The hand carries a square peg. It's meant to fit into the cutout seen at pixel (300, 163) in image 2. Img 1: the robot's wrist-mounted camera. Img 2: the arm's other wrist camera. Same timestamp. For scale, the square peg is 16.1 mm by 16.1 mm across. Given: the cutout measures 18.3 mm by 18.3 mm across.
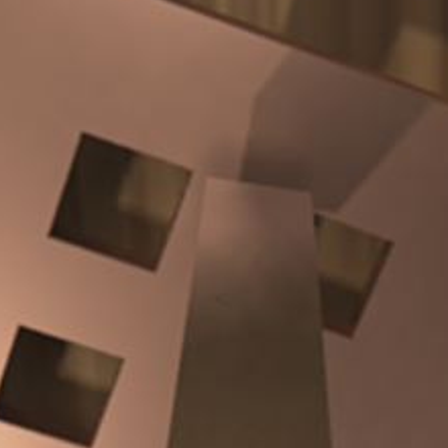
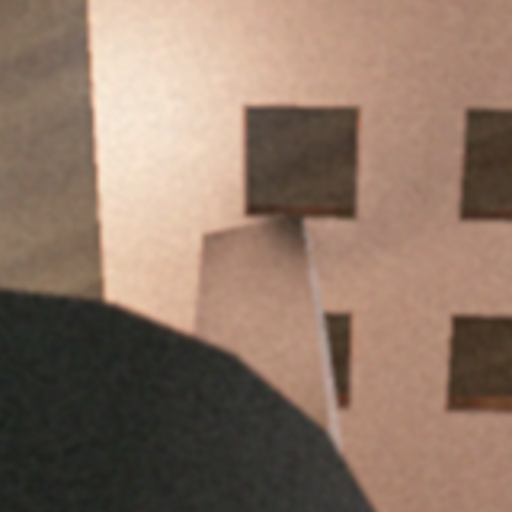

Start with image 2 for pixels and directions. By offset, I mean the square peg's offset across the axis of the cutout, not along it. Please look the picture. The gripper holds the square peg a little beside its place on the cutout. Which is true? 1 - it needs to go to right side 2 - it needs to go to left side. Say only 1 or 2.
1
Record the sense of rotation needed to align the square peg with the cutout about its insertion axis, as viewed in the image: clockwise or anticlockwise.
clockwise
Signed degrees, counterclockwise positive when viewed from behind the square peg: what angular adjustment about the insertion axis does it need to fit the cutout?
-12
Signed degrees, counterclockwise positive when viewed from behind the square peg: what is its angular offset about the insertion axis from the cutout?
+12
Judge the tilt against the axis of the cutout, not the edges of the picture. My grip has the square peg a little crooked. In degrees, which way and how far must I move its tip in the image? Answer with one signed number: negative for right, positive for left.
-4°
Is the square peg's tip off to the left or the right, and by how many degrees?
The left, 4°
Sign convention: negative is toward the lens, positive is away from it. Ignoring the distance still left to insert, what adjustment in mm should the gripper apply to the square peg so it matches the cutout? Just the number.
-15.3
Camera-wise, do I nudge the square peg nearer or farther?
nearer
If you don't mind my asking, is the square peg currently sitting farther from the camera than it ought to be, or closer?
farther
